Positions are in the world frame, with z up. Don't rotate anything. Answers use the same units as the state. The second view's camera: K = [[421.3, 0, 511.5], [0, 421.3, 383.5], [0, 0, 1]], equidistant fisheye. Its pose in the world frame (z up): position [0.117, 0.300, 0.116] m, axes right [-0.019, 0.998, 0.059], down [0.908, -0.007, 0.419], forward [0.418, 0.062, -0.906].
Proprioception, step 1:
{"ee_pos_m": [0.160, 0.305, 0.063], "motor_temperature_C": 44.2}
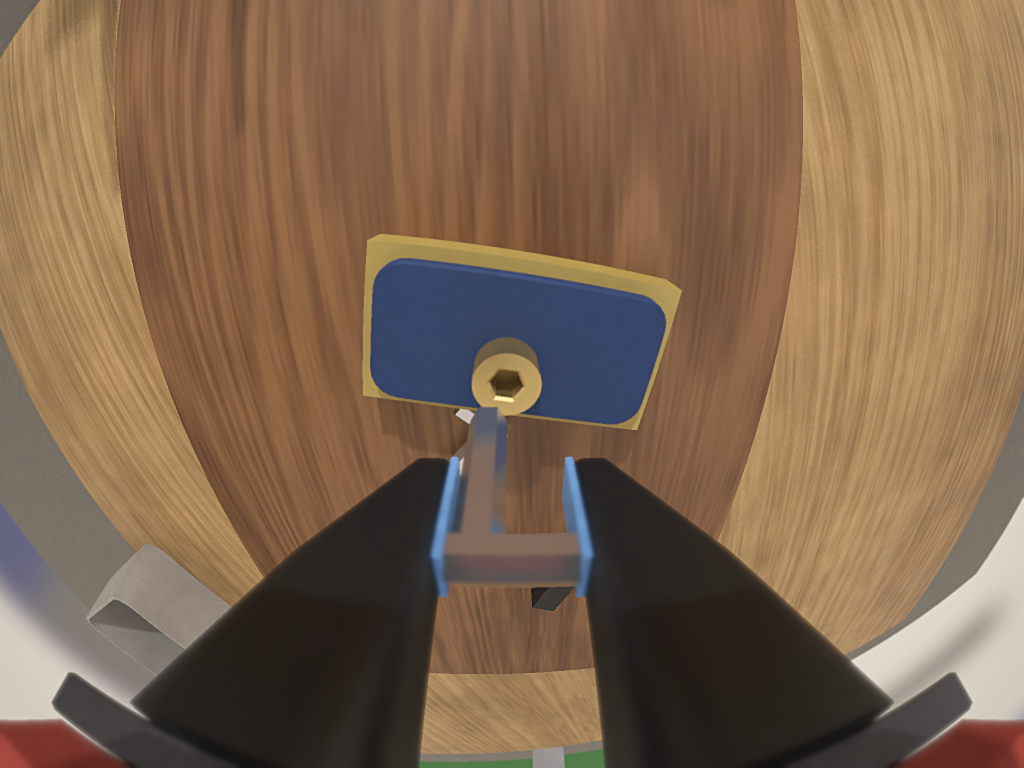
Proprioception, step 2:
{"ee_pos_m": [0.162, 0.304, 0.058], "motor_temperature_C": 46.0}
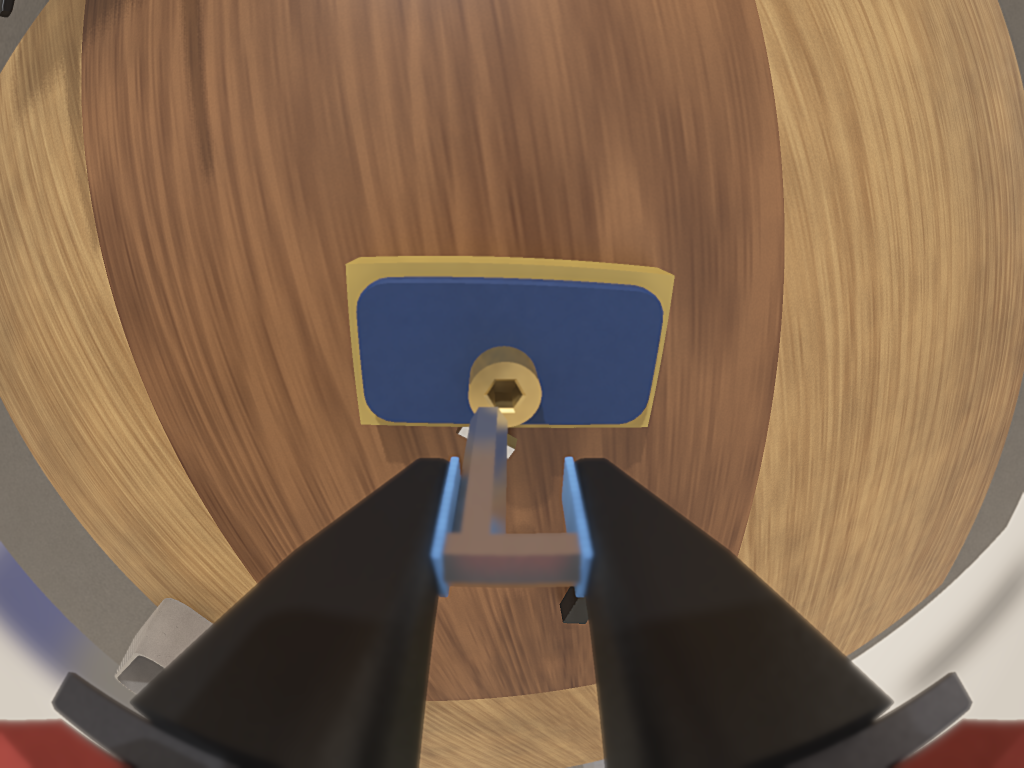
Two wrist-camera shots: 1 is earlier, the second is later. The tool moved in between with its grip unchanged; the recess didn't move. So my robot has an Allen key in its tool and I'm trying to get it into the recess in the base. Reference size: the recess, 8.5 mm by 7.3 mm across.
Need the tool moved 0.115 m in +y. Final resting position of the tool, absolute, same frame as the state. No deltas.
[0.162, 0.419, 0.058]
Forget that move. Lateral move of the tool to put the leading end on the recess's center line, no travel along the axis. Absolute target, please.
[0.161, 0.308, 0.058]
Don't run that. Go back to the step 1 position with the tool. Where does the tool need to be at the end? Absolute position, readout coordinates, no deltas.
[0.160, 0.305, 0.063]
